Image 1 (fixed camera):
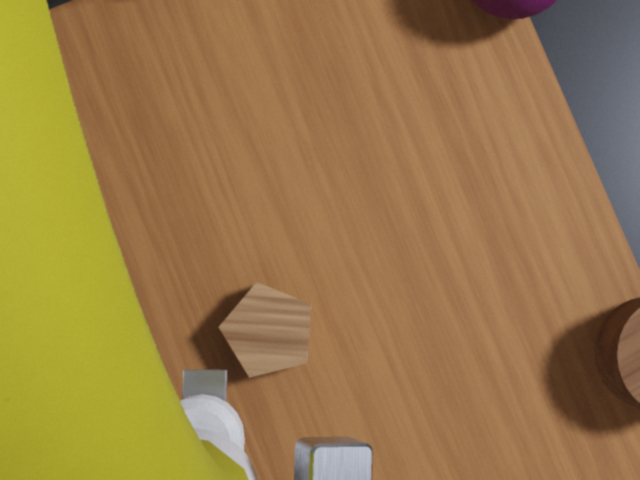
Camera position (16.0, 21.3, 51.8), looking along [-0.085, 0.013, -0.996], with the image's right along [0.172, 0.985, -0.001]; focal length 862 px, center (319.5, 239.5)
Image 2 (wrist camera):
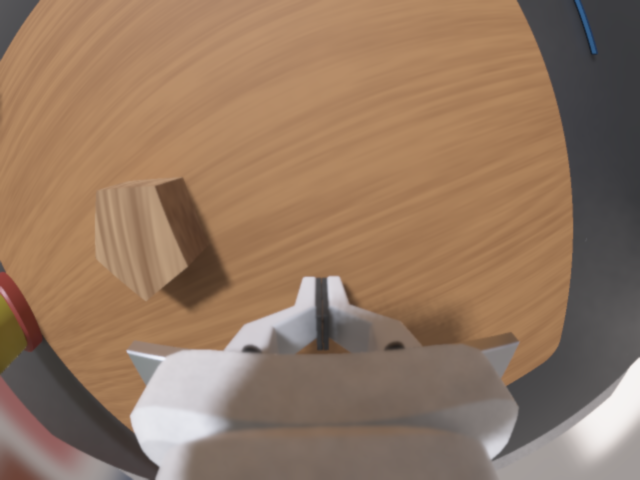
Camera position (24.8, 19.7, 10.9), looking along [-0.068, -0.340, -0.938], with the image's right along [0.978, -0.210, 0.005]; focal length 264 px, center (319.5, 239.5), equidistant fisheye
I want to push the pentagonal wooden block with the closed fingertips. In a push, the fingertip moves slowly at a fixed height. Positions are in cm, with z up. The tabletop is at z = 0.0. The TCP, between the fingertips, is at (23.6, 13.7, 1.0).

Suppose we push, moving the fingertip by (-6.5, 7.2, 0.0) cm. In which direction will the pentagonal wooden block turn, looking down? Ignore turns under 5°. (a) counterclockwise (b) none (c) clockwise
a

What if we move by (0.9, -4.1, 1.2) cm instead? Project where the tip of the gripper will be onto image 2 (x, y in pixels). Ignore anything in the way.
(358, 371)
